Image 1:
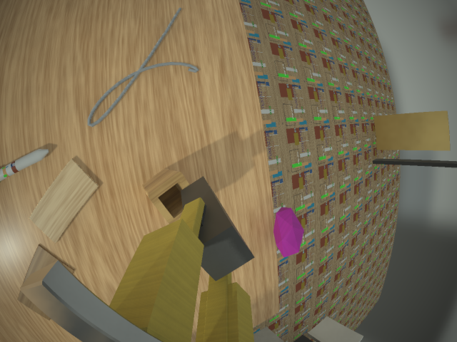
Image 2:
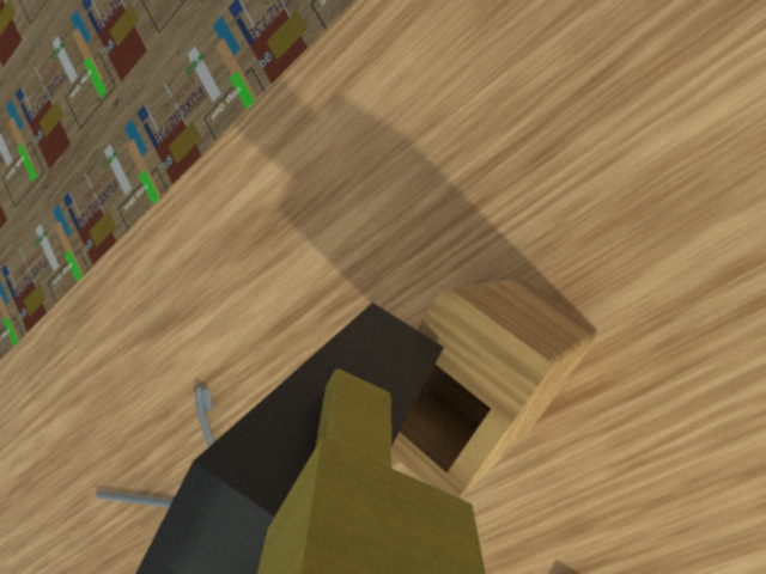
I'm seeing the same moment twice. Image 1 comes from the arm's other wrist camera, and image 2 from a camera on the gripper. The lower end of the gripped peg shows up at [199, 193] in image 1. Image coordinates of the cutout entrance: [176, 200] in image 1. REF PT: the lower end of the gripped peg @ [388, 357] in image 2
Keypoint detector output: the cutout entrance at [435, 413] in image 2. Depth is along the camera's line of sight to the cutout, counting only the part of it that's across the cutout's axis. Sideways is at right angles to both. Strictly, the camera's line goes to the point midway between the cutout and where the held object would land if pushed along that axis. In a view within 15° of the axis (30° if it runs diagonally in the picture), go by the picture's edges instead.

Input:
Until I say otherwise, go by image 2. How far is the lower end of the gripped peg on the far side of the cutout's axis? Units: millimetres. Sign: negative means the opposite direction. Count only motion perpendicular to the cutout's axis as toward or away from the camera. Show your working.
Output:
Image 2: leading end at [388, 357], cutout at [435, 413]
Image 1: leading end at [199, 193], cutout at [176, 200]
Let g be the gap along the axis, d the offset away from image 2's camera, and s the offset downward in image 2
s ≈ -19.0 mm
In image 2 it looks 3.7 mm out along the axis: 0.47 g + 0.88 d + 0.1 s = 3.7
In image 1 it looks 12.4 mm out along the axis: 0.31 g - 0.65 d - 0.69 s = 12.4
Solving: g = 5.2 mm, d = 3.6 mm
=> 3.6

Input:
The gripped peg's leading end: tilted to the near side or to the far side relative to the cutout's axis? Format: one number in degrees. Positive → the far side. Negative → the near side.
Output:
8
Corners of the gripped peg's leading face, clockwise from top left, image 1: [180, 190], [203, 176], [217, 196], [195, 210]
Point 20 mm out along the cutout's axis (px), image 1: [183, 204]
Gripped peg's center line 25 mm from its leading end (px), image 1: [203, 204]
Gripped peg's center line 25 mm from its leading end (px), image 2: [361, 391]
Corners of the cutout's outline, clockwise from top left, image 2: [423, 354], [491, 408], [446, 473], [384, 418]
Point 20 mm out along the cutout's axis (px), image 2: [401, 432]
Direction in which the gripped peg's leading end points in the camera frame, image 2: [0.25, -0.22, 0.94]
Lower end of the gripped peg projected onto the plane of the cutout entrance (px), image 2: [396, 354]
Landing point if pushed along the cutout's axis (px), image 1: [197, 193]
